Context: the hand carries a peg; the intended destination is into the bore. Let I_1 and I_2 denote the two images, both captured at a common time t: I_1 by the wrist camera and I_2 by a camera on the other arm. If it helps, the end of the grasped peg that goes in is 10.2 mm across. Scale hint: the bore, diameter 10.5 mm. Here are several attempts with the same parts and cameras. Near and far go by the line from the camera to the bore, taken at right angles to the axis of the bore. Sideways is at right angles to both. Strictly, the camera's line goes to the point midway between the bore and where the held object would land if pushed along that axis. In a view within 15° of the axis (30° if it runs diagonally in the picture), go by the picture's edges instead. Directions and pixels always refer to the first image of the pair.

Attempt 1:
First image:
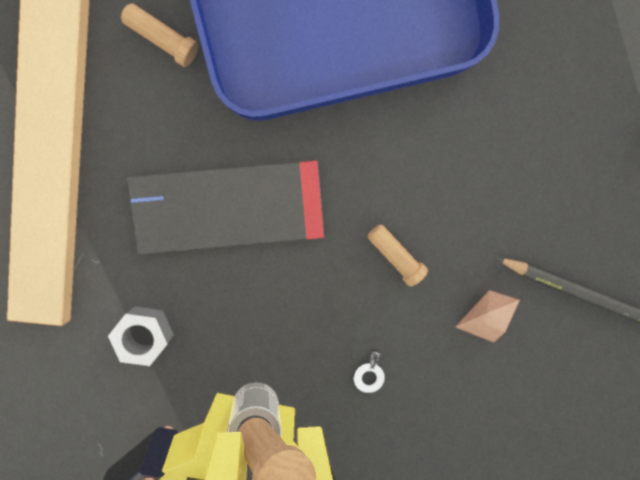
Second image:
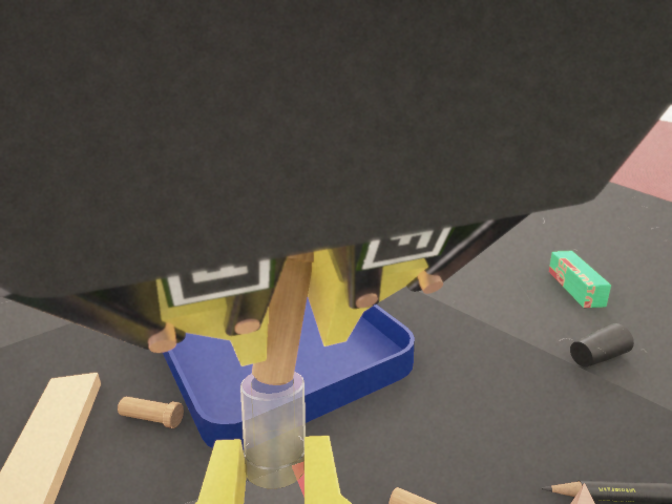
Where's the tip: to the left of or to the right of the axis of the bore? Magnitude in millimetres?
0.1 mm left
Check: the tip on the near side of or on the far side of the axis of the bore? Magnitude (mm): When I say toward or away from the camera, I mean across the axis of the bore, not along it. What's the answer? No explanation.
0.1 mm to the far side
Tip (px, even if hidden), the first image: [254, 435]
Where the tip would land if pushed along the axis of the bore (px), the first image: [254, 434]
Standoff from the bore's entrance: 1.1 mm

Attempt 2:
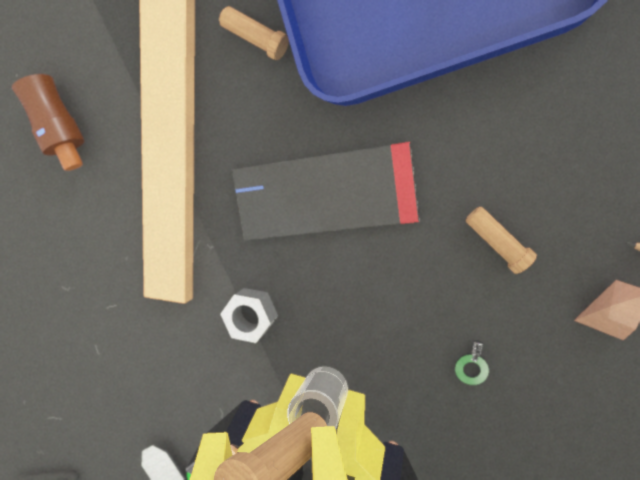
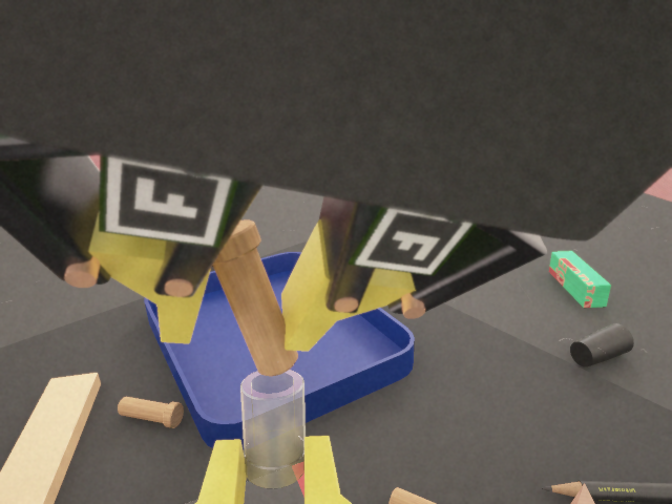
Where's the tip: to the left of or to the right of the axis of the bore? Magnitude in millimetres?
2.1 mm right
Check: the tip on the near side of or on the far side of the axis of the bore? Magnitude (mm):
0.8 mm to the far side
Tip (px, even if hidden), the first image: [314, 429]
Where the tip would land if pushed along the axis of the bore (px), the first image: [317, 422]
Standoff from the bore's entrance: 5.1 mm

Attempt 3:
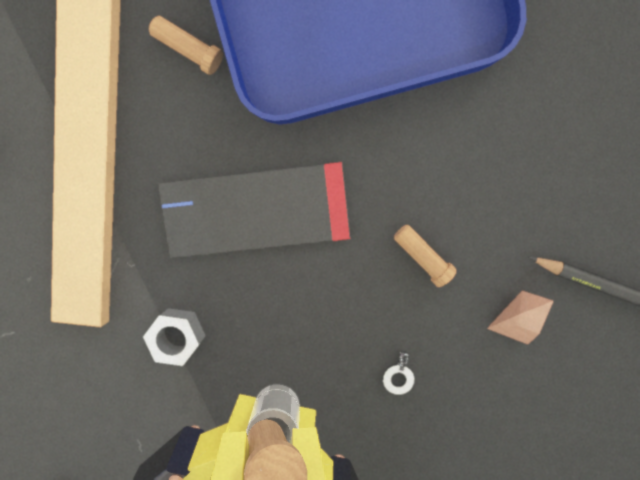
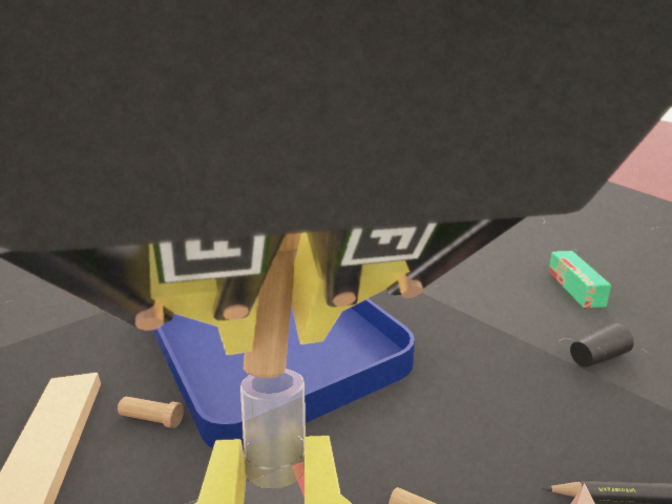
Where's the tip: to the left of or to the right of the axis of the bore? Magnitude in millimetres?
1.9 mm left
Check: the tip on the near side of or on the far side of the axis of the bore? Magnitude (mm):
0.2 mm to the near side
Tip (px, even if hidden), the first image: [265, 437]
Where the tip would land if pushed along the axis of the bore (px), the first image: [266, 433]
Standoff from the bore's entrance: 2.7 mm

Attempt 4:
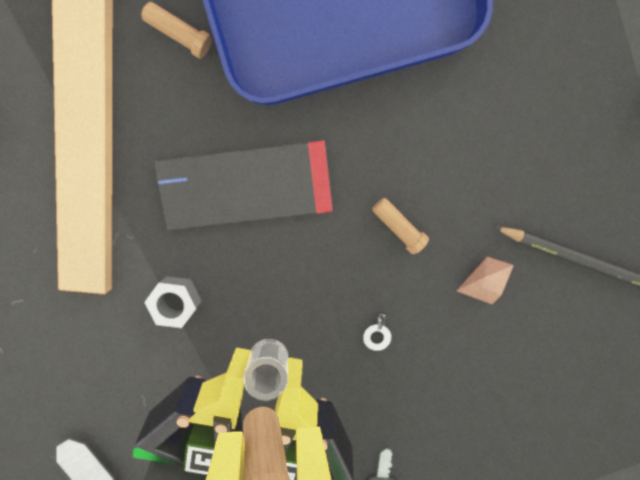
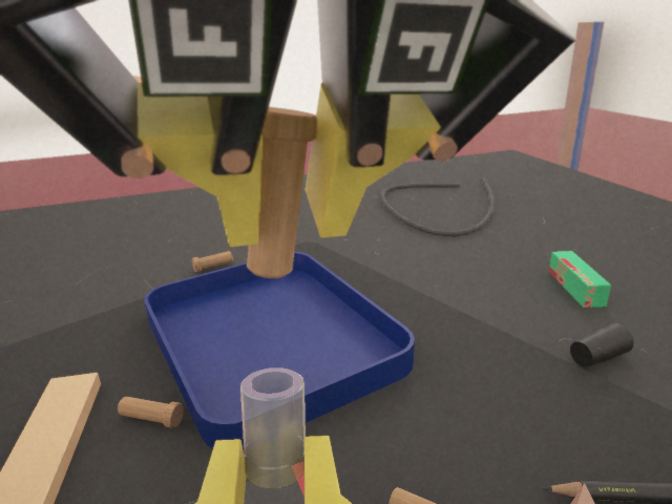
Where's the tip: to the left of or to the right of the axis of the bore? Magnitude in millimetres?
0.3 mm right
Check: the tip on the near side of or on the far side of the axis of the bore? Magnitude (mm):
2.0 mm to the far side
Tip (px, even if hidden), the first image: [261, 421]
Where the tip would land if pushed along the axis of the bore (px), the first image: [266, 384]
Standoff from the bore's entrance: 29.1 mm
